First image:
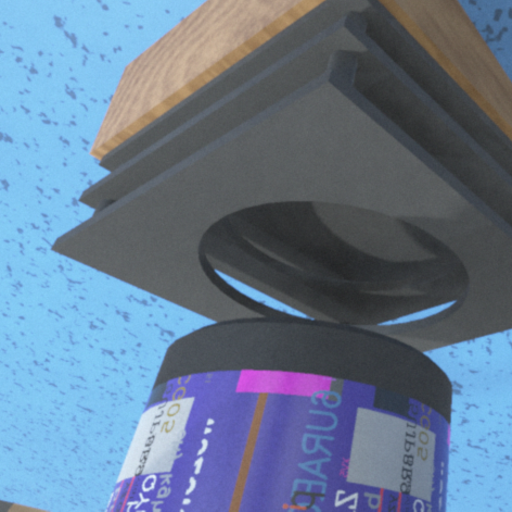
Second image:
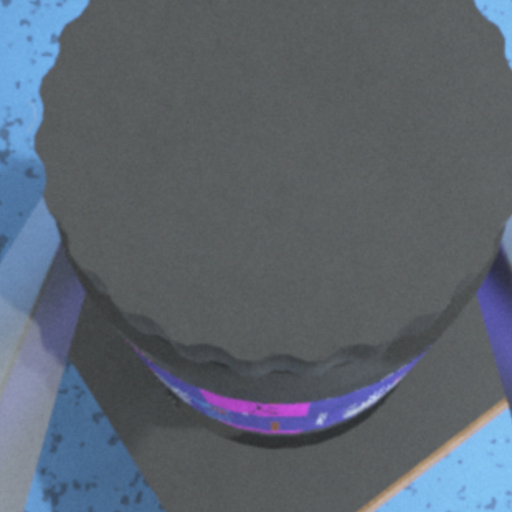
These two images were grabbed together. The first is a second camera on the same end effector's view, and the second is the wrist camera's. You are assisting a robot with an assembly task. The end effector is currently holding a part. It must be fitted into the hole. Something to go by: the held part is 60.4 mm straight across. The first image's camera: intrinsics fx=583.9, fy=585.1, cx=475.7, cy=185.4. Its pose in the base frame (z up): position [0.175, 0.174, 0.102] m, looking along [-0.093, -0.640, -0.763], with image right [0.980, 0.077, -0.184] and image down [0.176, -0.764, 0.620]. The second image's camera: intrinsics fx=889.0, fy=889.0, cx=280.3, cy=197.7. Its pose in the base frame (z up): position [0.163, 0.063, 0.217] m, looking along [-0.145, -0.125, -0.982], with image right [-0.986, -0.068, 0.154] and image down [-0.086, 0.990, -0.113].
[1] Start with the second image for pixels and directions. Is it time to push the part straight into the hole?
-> Yes. It's lined up and straight, so guide it straight in.
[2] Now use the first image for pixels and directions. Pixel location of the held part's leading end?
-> [315, 373]
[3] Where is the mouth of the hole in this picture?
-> [337, 280]
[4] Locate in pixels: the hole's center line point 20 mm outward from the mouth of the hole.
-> [321, 358]
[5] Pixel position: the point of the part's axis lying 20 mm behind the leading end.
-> [295, 473]
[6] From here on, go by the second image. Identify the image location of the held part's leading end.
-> [280, 284]
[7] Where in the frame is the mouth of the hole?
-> [279, 302]
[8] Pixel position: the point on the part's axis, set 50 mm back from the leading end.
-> [280, 205]
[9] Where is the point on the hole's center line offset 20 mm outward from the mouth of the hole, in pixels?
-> [279, 281]
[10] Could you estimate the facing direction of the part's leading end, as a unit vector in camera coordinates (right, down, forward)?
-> [0.00, 0.33, 0.94]
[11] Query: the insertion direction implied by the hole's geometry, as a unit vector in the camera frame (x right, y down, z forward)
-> [0.00, 0.33, 0.94]
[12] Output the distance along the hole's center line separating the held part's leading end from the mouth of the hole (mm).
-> 24.0 mm
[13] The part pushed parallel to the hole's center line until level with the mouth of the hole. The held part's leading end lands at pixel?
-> [280, 309]
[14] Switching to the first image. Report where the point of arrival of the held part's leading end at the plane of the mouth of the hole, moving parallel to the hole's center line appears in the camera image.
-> [335, 276]
